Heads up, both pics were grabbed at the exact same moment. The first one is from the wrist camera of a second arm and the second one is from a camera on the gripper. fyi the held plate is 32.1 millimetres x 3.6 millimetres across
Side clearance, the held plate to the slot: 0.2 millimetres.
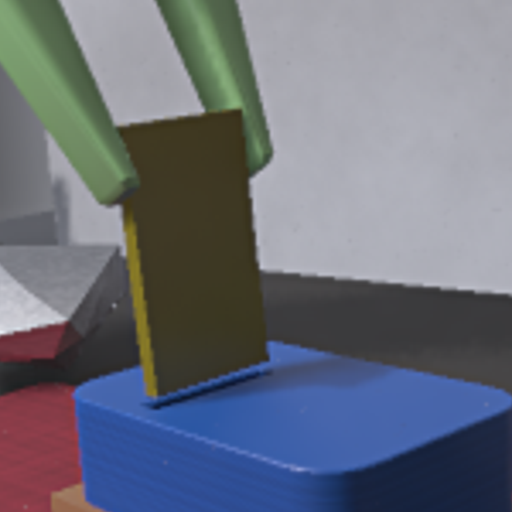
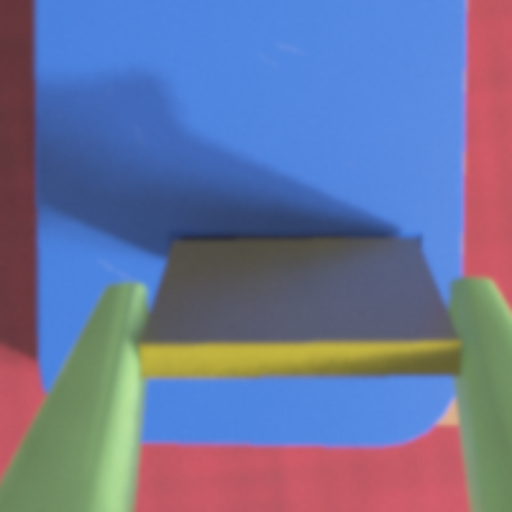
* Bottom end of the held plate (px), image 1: (209, 378)
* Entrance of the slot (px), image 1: (210, 388)
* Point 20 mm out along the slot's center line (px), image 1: (203, 295)
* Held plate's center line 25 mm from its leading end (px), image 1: (195, 261)
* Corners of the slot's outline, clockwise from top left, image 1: (144, 405), (259, 369), (272, 372), (156, 408)
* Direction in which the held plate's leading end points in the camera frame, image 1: [0.14, 0.96, 0.23]
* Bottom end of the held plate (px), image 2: (294, 252)
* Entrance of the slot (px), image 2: (294, 251)
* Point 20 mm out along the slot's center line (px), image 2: (294, 272)
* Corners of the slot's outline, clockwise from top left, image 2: (173, 235), (417, 237), (417, 267), (173, 265)
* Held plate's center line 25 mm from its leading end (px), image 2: (296, 294)
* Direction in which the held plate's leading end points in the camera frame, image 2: [0.08, -0.17, 0.98]
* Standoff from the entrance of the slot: 2.2 mm
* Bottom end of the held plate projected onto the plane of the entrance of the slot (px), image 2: (294, 250)
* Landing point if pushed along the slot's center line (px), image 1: (210, 388)

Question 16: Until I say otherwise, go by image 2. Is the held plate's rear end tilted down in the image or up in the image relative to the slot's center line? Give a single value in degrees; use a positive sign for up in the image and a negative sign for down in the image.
-4

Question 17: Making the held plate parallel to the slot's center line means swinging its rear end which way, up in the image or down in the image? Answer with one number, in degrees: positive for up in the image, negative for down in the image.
4

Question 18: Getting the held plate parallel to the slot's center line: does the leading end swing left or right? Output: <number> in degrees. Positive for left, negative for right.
0

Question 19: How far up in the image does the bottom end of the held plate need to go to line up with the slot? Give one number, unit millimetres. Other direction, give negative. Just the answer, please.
-0.1

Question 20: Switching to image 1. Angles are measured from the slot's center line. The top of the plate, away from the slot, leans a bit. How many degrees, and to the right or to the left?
3° to the left
